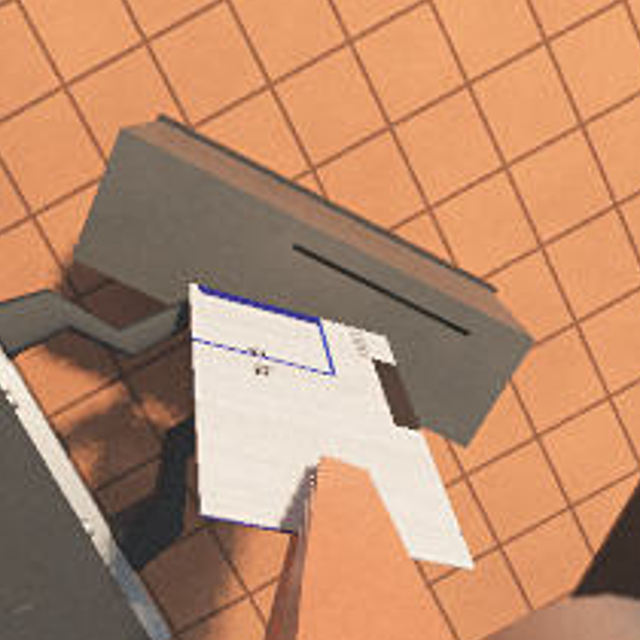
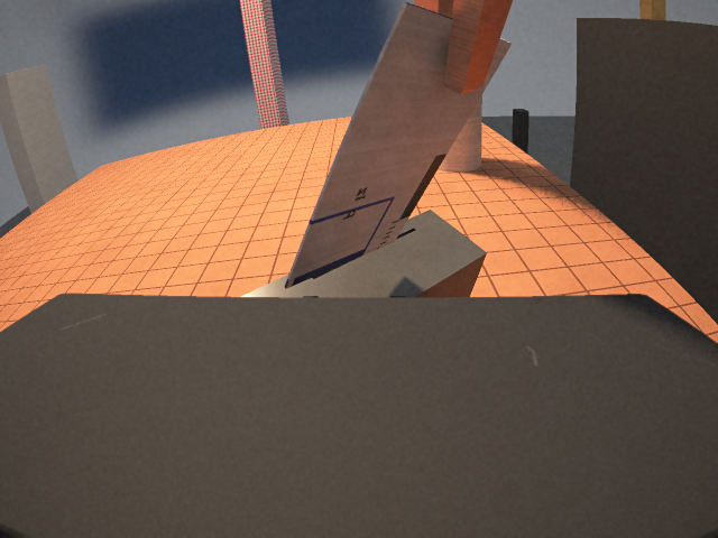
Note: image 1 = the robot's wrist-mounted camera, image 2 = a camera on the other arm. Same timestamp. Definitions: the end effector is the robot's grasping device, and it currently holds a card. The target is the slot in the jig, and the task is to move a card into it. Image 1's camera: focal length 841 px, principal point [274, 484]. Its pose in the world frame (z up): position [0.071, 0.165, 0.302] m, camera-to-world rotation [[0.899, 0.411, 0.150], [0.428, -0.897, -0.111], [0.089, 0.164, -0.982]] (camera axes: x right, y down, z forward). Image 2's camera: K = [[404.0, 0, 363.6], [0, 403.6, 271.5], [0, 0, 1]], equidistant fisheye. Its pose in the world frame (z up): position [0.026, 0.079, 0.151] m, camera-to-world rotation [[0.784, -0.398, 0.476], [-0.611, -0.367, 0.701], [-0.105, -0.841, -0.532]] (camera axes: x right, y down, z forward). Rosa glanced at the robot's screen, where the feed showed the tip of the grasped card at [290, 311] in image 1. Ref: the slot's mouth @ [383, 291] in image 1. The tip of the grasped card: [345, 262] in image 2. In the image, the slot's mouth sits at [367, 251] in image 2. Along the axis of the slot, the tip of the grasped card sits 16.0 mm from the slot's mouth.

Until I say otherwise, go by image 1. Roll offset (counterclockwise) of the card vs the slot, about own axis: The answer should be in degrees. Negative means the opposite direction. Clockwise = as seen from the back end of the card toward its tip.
7
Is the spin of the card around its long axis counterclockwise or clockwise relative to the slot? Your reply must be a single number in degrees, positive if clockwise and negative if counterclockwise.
-7
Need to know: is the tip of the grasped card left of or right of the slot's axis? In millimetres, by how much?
25 mm left
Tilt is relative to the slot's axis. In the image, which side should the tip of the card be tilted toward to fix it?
Right
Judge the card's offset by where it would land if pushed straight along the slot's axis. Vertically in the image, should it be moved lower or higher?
Higher
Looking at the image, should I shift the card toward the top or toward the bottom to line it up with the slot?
Shift it toward the top of the image.
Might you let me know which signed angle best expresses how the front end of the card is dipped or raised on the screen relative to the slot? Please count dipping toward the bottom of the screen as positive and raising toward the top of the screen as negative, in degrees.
-15°
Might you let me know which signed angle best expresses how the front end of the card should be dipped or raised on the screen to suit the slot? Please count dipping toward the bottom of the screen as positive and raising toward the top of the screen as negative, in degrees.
+15°
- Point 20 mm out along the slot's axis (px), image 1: [389, 308]
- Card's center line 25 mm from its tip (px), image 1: [302, 363]
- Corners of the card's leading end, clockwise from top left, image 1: [195, 283], [380, 335], [378, 337], [194, 287]
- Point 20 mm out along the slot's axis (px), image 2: [372, 213]
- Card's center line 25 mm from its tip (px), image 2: [374, 207]
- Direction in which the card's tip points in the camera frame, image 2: [-0.37, 0.65, 0.66]
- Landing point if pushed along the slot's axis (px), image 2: [344, 292]
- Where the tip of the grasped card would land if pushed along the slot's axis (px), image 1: [291, 298]
